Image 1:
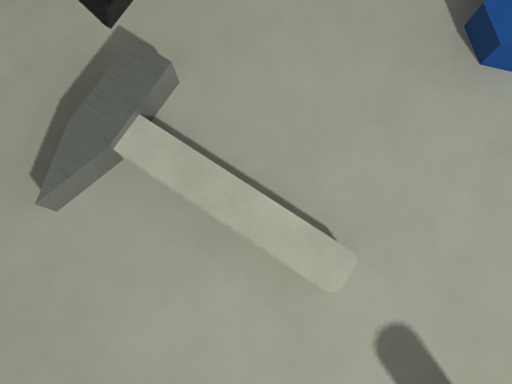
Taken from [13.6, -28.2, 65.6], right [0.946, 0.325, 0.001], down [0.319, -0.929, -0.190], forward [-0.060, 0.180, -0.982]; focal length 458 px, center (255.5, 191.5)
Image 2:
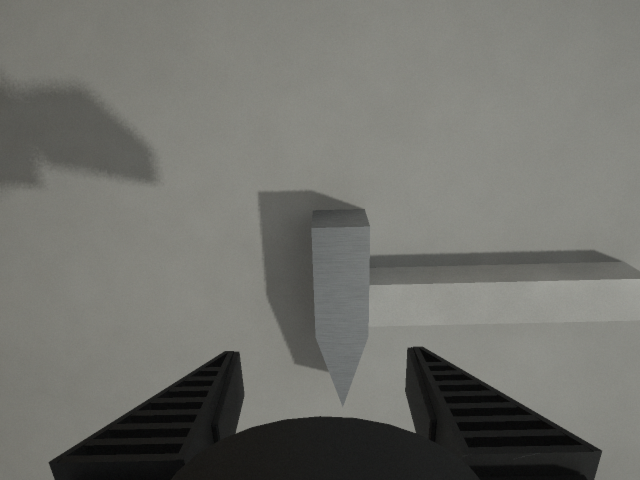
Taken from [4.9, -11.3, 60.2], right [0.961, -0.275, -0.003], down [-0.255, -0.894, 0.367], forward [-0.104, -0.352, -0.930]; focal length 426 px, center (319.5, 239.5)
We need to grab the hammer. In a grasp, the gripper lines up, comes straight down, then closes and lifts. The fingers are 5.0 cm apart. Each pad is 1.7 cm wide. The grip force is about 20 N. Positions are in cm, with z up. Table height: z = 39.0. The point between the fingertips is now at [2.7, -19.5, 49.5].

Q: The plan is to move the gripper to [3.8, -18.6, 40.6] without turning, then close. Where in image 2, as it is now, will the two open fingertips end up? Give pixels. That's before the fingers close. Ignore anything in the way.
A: [289, 233] and [390, 230]

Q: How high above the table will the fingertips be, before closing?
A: 1.6 cm

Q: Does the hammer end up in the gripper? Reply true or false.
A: true

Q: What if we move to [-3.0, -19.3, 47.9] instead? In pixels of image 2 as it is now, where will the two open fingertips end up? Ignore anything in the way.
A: [97, 371] and [238, 368]

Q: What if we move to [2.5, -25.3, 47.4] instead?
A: [296, 452] and [421, 449]
